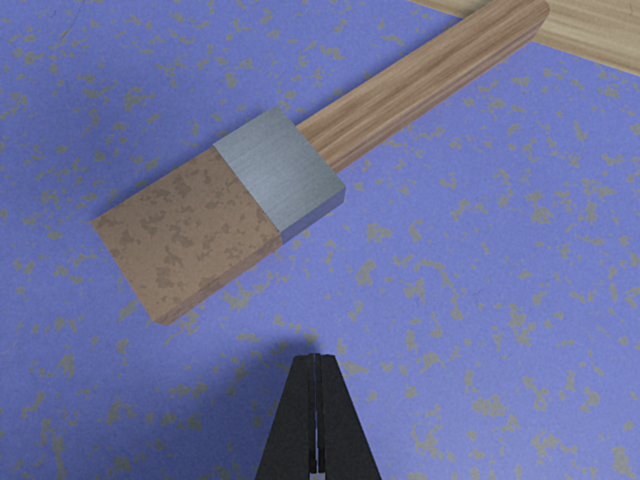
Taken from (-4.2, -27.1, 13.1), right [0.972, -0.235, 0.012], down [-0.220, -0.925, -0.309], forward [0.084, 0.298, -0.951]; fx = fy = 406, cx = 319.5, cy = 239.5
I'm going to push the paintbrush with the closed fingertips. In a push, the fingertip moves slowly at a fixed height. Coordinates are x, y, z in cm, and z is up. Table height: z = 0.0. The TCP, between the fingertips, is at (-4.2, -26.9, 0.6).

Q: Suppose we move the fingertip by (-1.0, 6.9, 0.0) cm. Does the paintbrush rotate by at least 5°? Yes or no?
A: Yes

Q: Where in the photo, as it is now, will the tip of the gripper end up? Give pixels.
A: (240, 166)

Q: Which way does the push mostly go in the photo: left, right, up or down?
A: up

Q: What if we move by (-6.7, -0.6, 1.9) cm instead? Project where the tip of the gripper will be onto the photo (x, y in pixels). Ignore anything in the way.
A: (38, 460)

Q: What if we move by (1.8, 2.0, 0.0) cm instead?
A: (354, 284)

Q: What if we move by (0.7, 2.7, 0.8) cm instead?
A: (316, 266)

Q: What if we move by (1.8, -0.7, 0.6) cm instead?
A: (381, 373)

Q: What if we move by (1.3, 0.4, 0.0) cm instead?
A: (352, 338)
